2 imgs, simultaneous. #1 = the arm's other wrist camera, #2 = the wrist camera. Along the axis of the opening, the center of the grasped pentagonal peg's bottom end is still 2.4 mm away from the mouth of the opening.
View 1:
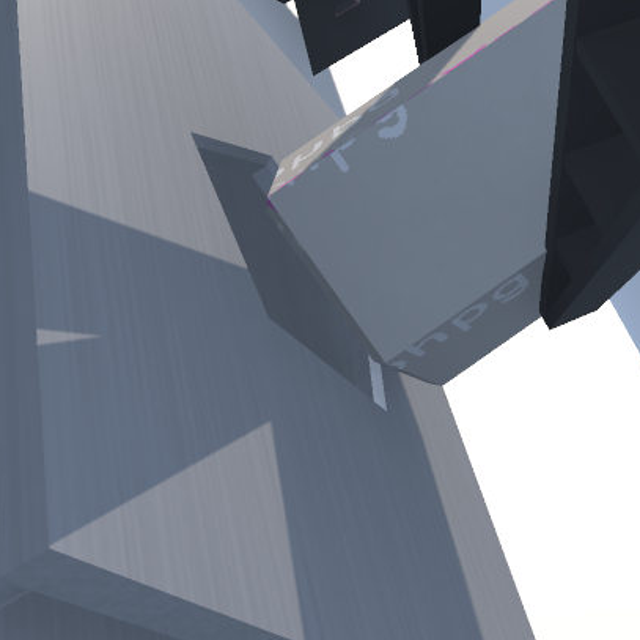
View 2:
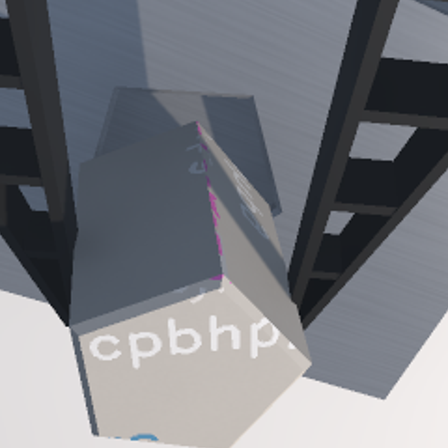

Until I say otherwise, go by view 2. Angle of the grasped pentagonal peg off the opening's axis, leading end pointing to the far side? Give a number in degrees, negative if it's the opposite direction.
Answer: -1.4
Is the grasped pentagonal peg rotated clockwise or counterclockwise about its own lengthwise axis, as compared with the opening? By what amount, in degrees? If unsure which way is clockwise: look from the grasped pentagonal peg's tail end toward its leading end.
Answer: 22.2 degrees counterclockwise
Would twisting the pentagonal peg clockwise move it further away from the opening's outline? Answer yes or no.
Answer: No
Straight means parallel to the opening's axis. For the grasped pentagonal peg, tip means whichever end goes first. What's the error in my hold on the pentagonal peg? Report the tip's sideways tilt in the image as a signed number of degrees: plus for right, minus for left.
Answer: -5.9°
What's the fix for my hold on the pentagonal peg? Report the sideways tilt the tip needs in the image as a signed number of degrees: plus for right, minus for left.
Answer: 5.9°
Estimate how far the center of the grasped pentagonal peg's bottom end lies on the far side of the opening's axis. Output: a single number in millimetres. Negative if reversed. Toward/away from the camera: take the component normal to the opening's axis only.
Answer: 6
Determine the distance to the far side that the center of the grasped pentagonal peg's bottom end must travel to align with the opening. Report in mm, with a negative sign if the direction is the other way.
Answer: -6
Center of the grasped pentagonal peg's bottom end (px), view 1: [346, 281]
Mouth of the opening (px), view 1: [302, 263]
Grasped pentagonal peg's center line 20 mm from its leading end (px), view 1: [477, 190]
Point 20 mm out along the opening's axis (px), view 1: [444, 180]
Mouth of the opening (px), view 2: [183, 177]
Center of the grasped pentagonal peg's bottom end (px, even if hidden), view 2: [170, 208]
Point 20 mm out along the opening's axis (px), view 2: [178, 233]
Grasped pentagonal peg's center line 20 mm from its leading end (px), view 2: [176, 270]
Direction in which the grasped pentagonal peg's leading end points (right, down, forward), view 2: [-0.14, -0.69, 0.71]
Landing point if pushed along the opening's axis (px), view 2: [170, 202]
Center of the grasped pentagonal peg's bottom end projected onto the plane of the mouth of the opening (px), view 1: [329, 290]
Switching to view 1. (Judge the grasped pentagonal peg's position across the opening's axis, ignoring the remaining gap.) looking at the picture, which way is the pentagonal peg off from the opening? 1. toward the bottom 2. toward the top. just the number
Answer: 1
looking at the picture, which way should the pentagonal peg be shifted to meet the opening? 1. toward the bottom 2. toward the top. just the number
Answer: 2
